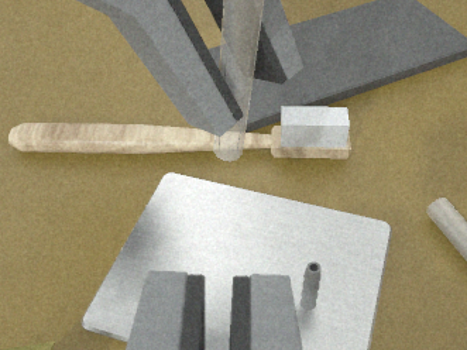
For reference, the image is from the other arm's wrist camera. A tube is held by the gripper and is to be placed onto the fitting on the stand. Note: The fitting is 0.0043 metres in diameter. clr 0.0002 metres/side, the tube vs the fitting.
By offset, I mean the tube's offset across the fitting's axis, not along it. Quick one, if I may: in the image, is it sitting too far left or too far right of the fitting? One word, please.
left

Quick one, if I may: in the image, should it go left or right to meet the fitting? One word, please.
right

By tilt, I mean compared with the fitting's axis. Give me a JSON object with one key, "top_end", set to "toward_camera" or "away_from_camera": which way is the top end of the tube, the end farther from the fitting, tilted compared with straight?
{"top_end": "toward_camera"}

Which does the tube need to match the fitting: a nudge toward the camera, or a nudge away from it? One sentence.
It needs a nudge toward the camera.

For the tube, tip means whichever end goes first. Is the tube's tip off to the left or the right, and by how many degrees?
The left, 7°

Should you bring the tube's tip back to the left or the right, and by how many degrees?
The right, 7°
